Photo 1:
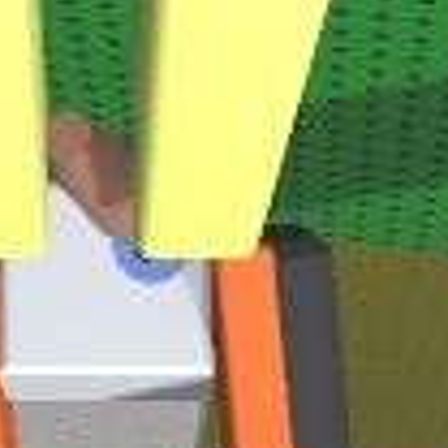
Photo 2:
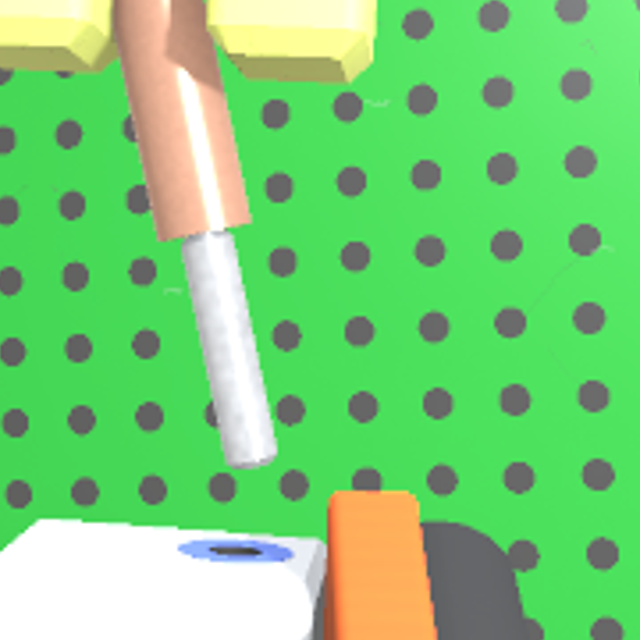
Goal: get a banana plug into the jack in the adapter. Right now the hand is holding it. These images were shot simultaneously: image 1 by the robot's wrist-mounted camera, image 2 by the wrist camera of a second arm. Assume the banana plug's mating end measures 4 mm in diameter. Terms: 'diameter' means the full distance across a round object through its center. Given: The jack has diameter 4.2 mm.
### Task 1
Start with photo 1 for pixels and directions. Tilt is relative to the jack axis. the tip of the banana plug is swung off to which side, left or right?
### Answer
right
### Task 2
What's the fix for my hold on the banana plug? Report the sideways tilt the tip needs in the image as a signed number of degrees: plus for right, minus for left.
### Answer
-15°
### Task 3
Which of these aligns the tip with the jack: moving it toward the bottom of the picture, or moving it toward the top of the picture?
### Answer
Up
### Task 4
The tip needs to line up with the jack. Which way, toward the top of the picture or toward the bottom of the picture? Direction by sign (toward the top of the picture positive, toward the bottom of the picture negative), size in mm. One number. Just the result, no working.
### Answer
2.5
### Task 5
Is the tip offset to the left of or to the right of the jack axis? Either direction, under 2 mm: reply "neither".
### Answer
neither
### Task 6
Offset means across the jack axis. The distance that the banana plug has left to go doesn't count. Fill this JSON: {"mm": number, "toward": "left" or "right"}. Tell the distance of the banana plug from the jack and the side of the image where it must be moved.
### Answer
{"mm": 1.3, "toward": "left"}
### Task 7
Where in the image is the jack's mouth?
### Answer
(151, 245)
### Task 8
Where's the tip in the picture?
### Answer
(165, 251)
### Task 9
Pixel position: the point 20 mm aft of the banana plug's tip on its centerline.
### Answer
(123, 202)
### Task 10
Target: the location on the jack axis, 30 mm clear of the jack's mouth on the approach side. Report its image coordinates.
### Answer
(161, 170)
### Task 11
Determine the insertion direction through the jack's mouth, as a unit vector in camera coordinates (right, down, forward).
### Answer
[0.00, 0.31, 0.95]
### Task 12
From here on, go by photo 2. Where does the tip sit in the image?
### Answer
(253, 465)
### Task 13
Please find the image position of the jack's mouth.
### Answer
(235, 551)
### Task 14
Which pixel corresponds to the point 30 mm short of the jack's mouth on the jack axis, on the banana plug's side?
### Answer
(255, 162)
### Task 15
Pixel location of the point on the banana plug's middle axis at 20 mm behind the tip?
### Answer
(199, 206)
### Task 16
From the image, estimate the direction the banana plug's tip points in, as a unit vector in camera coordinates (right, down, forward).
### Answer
[0.20, 0.98, 0.04]
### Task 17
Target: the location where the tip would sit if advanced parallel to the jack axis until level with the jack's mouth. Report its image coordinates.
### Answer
(248, 559)
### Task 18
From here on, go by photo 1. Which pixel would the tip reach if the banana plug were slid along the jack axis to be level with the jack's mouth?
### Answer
(162, 266)
